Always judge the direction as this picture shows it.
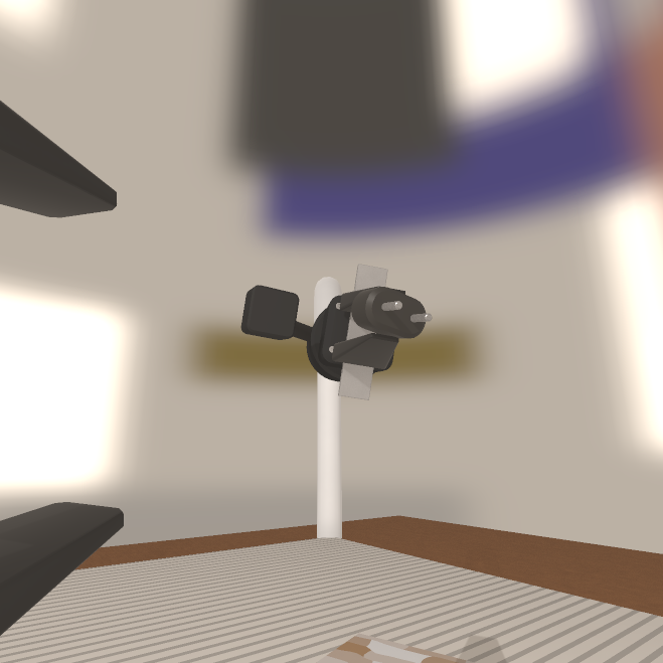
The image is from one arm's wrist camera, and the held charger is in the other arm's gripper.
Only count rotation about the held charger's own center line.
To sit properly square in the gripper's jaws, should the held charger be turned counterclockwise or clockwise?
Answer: counterclockwise

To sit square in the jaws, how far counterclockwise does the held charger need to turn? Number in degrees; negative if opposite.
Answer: 7
